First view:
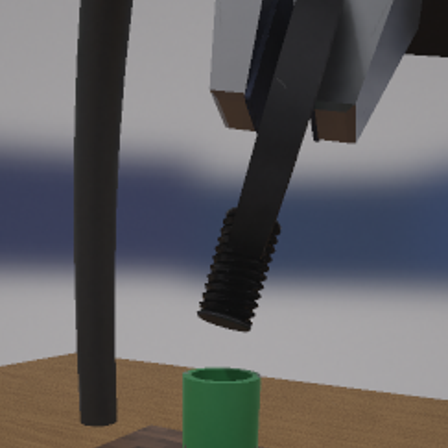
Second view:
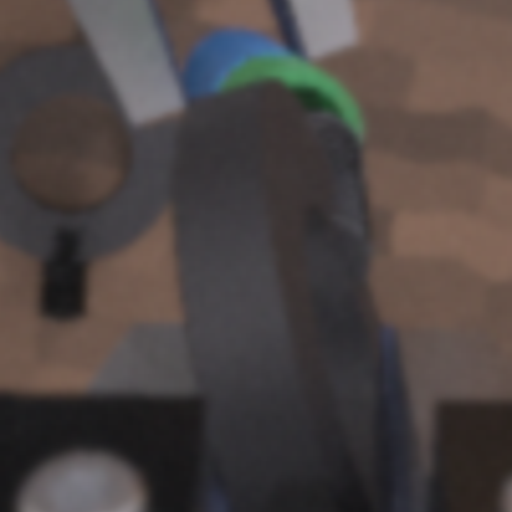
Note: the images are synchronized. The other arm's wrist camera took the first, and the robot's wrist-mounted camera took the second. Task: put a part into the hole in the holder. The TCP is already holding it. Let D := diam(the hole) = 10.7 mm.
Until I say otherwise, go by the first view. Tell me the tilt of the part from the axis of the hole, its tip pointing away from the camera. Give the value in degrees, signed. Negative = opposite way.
-14.8
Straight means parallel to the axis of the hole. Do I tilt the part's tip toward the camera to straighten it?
No.
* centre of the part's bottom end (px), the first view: [223, 323]
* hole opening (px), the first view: [221, 374]
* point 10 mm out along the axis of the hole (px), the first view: [223, 316]
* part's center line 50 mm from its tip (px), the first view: [309, 31]
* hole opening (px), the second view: [294, 137]
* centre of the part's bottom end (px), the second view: [311, 155]
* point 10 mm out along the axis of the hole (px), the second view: [313, 155]
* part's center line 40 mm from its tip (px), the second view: [313, 449]
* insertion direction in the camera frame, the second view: [-0.18, -0.07, 0.98]
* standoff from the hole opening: 0.88 cm
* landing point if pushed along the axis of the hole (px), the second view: [294, 139]
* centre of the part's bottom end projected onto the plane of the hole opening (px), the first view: [222, 374]
